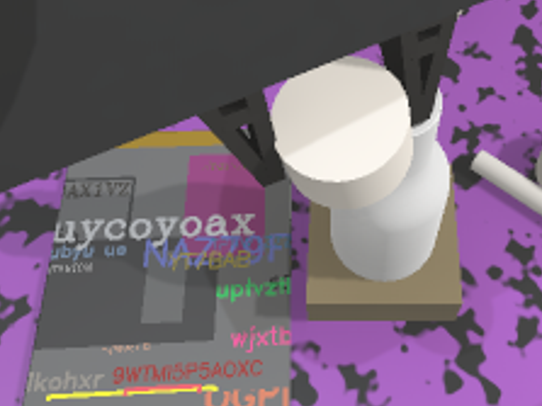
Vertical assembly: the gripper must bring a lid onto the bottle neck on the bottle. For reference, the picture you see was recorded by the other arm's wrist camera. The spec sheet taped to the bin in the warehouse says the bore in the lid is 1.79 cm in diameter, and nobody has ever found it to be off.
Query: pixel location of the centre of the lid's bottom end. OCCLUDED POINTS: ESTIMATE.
[348, 148]
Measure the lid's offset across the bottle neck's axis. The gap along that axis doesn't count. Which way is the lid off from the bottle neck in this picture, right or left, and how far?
Left, 8 mm
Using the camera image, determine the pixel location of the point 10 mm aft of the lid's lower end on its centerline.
[341, 121]
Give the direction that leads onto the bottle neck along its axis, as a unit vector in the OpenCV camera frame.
[-0.04, 0.56, 0.83]
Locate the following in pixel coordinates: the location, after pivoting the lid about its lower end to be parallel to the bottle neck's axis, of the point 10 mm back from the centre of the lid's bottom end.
[349, 117]
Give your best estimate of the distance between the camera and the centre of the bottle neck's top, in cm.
13.8 cm
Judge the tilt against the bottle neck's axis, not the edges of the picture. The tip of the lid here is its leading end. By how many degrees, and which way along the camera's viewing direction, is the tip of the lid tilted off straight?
4.4° away from the camera
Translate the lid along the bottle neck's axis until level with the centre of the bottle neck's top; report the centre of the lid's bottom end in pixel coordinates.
[348, 168]
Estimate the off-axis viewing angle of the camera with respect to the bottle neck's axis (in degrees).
32.4°
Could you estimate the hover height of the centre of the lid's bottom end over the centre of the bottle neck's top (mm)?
7 mm
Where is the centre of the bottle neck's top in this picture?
[399, 99]
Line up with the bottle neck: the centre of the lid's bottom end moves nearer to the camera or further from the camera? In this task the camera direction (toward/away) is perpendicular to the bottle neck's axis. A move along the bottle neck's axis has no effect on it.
further
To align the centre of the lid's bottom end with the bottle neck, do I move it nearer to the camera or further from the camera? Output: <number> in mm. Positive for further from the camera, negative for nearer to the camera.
15
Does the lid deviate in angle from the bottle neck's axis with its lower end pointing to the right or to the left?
right
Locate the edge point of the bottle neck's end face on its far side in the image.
[401, 64]
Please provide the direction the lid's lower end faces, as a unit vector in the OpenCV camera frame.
[0.08, 0.50, 0.86]
